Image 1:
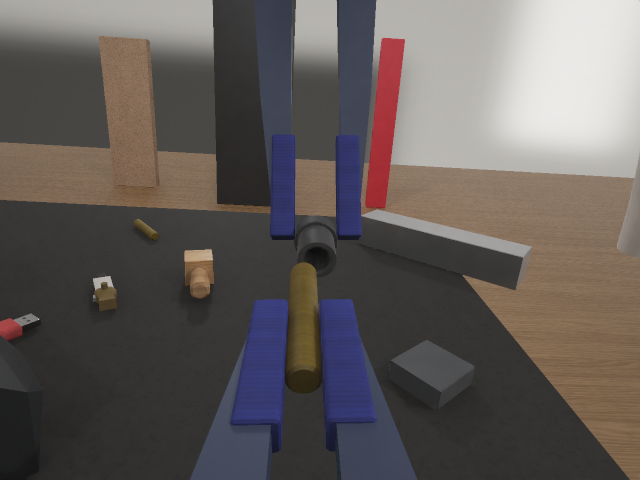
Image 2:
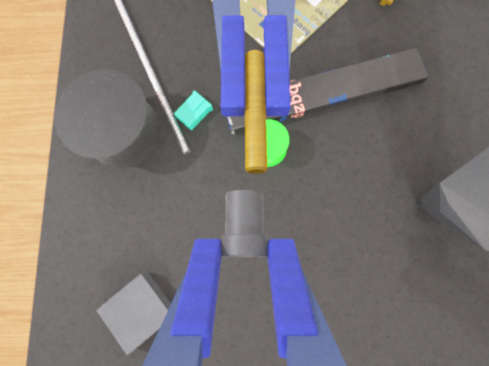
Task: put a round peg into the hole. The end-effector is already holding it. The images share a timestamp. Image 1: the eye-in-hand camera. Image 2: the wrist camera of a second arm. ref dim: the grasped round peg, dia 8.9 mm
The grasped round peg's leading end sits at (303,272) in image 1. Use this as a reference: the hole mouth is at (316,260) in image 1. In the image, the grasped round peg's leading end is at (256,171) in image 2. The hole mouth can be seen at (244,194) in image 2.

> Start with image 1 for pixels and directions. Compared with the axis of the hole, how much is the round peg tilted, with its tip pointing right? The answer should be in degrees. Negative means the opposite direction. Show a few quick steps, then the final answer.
Tip at (303,272)
50 mm back along its center line: (303,371)
If it were straight, that would be at (302,372)
The difference has a component of 1.6 px right
At about 4.19 px/mm, that's 1.6 / 4.19 = 0.4 mm
Its rear end leans asin(0.4 / 50) = 0° that way
So: 0

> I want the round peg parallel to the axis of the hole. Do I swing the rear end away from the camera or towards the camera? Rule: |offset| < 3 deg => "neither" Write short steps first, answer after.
If it were straight, the round peg would be seen about 28° from end-on
It's seen about 28° from end-on
Its rear end leans 28 - 28 = 0°
So: neither

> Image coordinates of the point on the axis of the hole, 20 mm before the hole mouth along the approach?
(318,288)

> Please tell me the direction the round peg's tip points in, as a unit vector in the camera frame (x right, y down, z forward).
[-0.04, -0.40, 0.92]

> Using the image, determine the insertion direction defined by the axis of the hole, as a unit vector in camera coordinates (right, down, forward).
[-0.03, -0.40, 0.91]

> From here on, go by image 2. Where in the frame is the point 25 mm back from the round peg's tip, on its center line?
(255,114)

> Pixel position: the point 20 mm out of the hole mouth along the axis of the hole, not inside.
(244,146)

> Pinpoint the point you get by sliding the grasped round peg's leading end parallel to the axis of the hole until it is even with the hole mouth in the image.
(256,194)

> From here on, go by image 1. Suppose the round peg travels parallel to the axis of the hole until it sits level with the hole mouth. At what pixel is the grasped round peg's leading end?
(303,260)
